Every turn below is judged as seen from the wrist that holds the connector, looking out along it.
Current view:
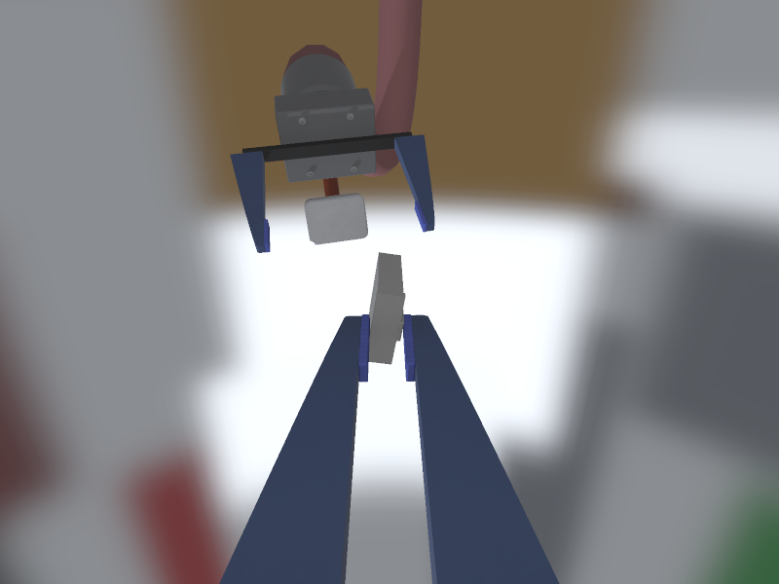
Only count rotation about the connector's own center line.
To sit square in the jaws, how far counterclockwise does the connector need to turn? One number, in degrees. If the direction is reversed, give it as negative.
9
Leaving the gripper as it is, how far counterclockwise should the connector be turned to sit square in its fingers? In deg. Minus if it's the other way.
9
